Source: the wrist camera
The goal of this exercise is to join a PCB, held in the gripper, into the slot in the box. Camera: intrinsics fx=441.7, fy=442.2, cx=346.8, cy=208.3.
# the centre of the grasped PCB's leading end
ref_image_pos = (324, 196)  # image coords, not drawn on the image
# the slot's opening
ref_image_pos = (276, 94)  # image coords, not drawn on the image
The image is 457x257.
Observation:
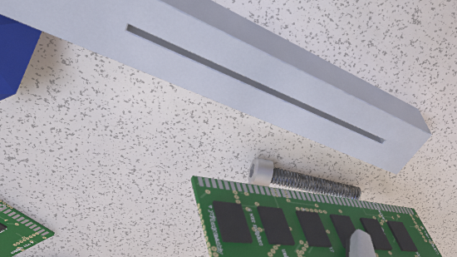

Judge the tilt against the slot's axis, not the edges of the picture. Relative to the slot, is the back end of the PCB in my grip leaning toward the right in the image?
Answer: Yes

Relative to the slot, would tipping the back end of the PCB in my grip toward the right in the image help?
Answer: No

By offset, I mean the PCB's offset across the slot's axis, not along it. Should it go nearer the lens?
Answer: Yes

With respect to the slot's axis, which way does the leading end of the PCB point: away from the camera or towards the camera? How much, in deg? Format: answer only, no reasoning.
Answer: 8 degrees towards

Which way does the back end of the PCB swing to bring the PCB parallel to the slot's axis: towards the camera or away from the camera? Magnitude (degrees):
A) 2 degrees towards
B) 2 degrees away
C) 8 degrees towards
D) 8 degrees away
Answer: C

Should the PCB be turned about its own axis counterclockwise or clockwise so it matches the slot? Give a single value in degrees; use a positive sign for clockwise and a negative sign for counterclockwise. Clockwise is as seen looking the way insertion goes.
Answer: 0

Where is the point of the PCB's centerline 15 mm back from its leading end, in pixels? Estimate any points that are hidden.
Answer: (339, 229)

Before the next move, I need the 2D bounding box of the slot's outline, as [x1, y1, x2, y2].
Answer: [133, 27, 381, 142]

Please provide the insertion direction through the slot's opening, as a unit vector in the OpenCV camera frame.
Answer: [-0.19, -0.72, 0.67]

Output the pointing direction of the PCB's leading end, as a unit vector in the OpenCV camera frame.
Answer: [-0.37, -0.76, 0.53]

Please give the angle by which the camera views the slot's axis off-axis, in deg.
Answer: 32

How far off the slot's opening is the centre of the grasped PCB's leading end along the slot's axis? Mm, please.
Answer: 26 mm

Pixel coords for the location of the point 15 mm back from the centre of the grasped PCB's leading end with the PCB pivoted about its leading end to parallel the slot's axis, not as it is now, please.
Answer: (331, 227)

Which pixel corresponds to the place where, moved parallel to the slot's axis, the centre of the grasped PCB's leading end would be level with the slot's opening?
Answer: (313, 150)
